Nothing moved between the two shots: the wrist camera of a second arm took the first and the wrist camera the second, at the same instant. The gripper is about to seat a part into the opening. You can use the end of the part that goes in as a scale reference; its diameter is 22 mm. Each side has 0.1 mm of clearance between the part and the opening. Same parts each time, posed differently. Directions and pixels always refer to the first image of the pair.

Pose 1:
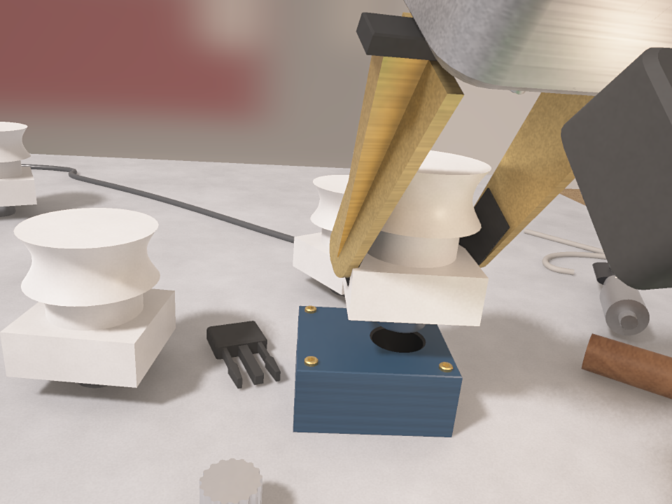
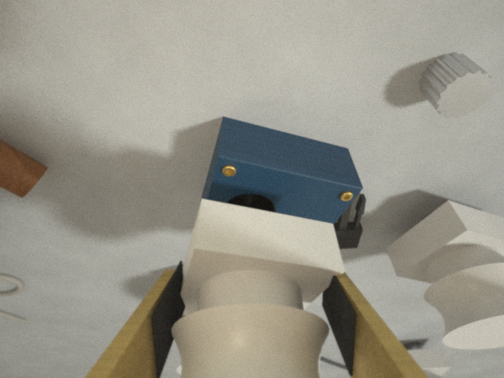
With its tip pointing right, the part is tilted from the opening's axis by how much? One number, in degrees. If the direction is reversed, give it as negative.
0
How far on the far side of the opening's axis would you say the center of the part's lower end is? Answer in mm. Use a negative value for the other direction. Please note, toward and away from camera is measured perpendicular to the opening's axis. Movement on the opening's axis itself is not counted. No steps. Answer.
0.0
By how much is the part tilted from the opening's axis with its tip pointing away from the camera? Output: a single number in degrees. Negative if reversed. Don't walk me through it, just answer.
0
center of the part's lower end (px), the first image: [399, 320]
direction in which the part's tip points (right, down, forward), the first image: [-0.08, 0.94, 0.34]

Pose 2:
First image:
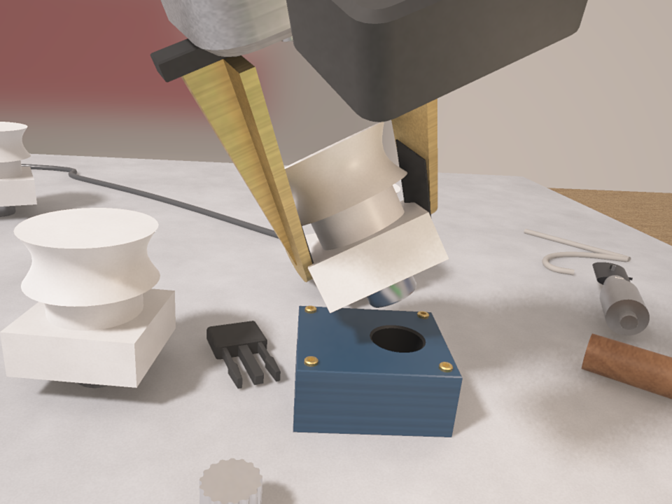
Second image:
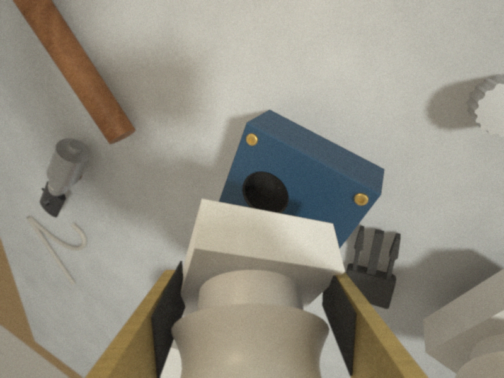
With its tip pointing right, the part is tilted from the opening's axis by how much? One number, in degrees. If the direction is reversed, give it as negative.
30
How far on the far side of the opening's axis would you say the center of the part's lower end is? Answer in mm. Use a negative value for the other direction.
6.4
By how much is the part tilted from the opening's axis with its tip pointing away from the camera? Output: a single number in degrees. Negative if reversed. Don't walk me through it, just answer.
-3
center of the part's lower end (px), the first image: [393, 295]
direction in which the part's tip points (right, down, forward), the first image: [0.42, 0.89, 0.19]
